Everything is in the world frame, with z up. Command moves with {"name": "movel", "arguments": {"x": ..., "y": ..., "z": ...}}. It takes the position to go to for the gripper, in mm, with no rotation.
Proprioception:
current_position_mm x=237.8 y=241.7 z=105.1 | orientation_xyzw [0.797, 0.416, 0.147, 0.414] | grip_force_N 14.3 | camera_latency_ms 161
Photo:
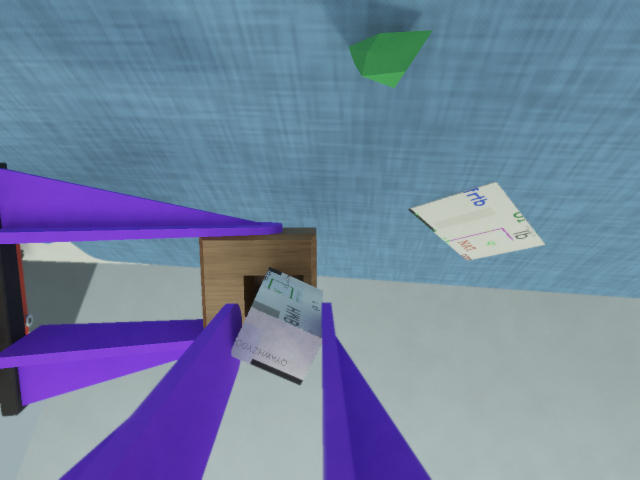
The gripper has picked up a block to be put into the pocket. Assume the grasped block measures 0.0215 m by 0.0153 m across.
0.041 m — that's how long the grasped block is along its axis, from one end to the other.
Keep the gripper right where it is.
{"name": "movel", "arguments": {"x": 237.8, "y": 241.7, "z": 105.1}}
